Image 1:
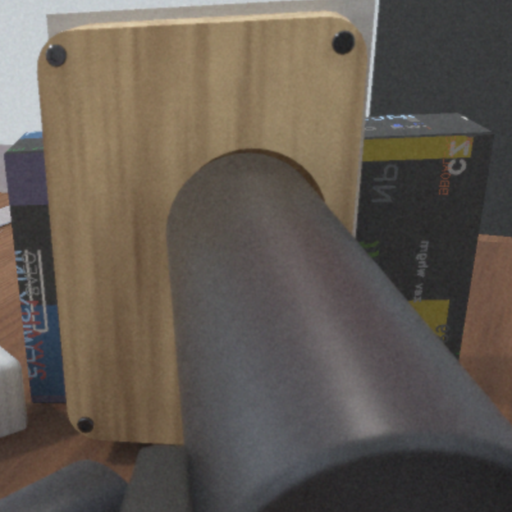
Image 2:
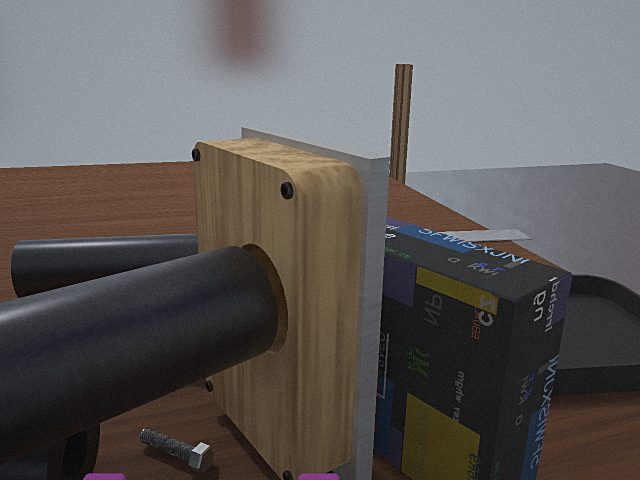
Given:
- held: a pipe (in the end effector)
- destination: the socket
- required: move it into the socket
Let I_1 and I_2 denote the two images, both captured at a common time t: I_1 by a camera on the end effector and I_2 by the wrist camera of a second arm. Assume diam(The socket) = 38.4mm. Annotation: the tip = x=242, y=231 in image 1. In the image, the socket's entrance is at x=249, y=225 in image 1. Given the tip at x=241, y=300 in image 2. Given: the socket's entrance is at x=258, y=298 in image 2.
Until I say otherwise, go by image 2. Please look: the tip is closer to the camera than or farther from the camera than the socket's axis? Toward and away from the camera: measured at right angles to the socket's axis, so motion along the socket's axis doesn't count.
Farther
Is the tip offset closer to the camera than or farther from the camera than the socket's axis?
Farther
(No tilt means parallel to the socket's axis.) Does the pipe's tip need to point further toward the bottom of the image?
Yes
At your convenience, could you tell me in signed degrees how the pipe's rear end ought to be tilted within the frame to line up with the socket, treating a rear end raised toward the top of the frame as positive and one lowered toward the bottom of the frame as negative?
+3°
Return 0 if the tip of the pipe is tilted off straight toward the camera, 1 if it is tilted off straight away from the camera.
1
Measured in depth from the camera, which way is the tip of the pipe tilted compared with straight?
Away from the camera
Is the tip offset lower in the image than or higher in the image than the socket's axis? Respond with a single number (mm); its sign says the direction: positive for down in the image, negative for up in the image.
-0.7
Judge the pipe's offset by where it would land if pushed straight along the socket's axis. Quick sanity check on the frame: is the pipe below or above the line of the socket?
Above
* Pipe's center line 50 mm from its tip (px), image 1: x=271, y=302
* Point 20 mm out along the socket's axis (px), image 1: x=245, y=249
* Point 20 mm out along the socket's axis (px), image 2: x=204, y=312
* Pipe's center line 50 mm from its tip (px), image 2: x=95, y=349
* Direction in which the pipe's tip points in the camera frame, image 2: [0.72, -0.20, 0.66]
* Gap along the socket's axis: 5.8 mm
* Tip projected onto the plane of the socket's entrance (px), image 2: x=257, y=296
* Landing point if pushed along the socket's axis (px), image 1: x=244, y=225
